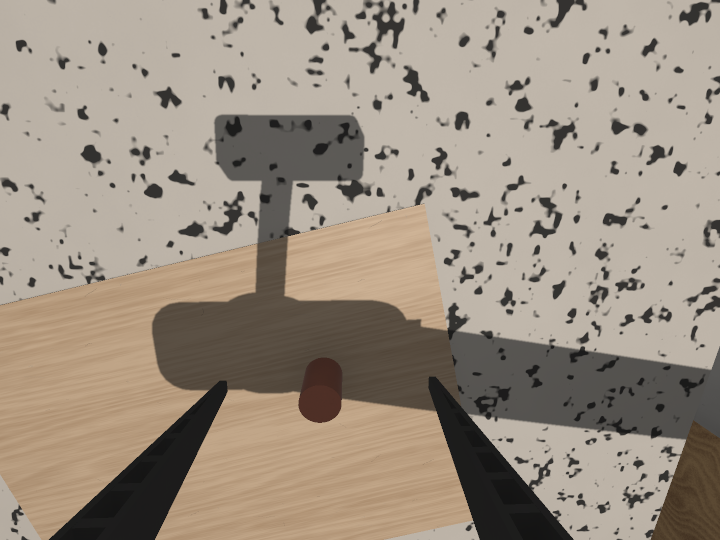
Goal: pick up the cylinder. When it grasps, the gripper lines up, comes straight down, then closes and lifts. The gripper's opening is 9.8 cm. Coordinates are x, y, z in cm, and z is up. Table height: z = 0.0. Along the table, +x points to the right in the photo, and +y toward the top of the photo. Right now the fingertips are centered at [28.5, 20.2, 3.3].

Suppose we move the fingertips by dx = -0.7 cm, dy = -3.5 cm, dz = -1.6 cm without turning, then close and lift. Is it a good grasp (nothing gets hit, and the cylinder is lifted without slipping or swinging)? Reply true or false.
false
